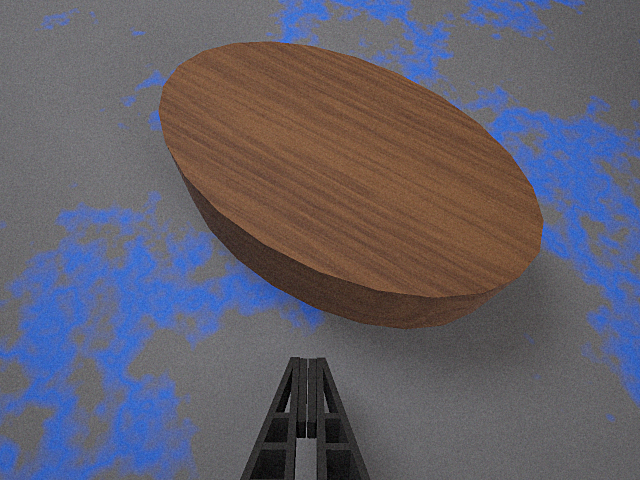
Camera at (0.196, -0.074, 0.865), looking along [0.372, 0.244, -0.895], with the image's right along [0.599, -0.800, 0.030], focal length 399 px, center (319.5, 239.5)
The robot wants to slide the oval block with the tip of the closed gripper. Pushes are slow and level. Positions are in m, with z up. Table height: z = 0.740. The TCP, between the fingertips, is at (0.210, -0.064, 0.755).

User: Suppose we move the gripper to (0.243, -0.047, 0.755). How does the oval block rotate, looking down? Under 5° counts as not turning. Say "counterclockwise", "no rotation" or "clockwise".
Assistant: no rotation

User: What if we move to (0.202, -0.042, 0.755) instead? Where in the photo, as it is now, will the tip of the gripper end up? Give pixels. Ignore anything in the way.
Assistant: (226, 338)
